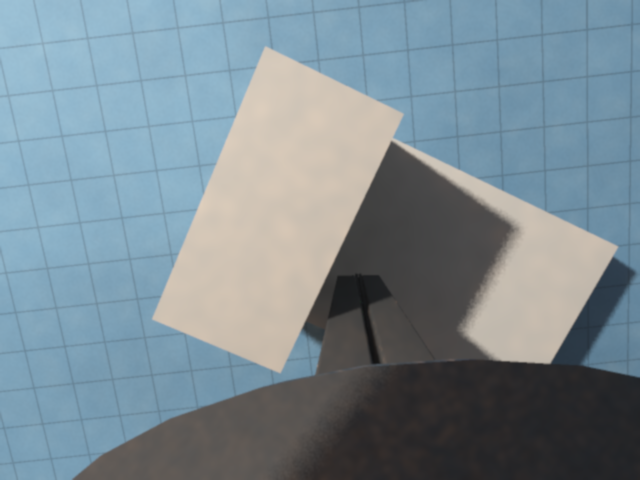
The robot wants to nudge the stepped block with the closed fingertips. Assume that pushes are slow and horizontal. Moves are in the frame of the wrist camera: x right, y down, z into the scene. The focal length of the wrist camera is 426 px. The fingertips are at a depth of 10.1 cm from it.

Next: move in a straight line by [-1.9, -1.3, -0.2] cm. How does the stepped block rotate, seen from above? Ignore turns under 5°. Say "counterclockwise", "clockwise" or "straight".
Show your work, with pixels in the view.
The push goes from [357, 286] to [276, 229].
In the view, it goes mostly left.
The center of mass is at [362, 240]. Projected to the push's height, it's at [365, 244].
The push's line passes below the center of mass.
Pushing left, below the center of mass, turns it clockwise.
Answer: clockwise
